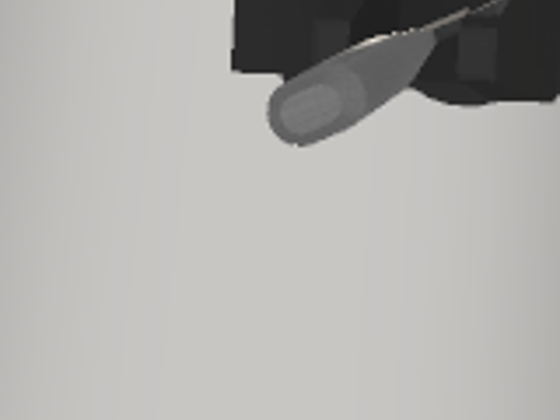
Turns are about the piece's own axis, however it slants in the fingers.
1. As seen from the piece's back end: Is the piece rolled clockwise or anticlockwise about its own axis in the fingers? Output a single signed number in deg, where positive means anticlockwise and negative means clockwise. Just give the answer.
-26
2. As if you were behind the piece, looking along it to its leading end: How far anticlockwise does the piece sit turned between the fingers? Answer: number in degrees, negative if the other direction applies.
-26
